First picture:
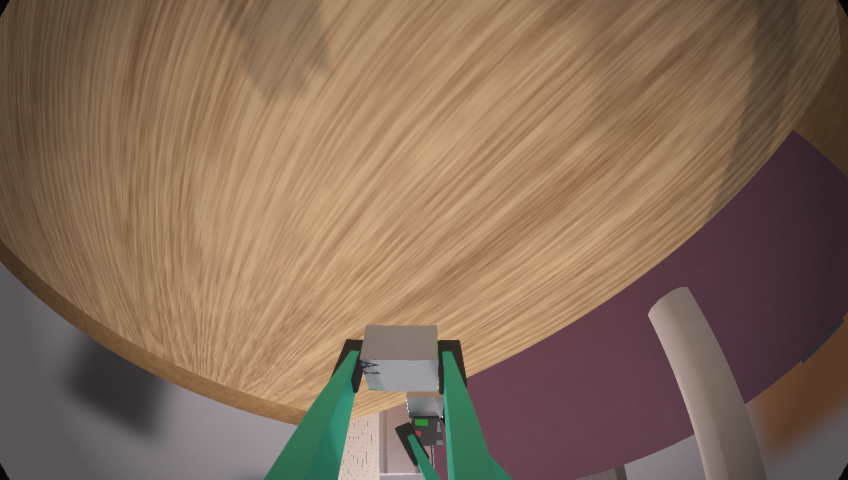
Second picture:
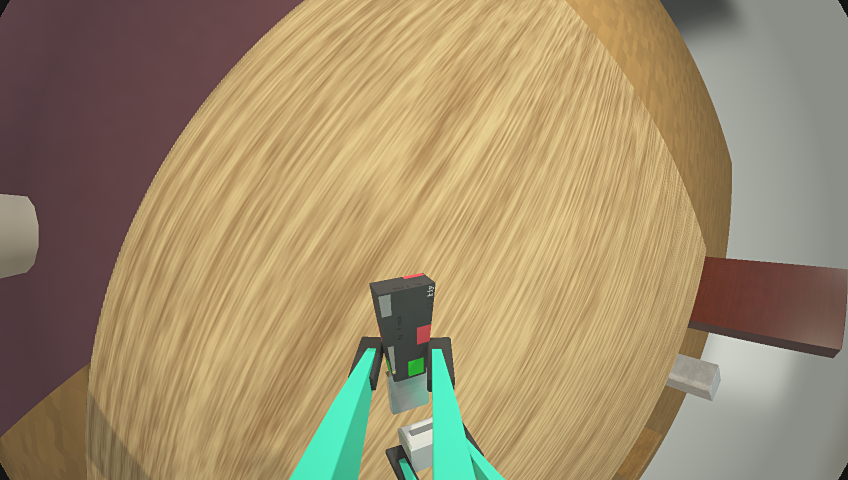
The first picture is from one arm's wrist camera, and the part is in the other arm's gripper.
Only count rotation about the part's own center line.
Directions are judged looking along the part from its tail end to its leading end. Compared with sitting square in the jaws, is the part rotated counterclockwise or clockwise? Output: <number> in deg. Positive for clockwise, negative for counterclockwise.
-27

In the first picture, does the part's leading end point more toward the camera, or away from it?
Toward

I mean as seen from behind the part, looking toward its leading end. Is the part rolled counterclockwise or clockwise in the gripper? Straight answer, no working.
Counterclockwise

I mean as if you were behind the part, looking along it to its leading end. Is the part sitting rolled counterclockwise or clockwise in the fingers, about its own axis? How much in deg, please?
Counterclockwise, 27°
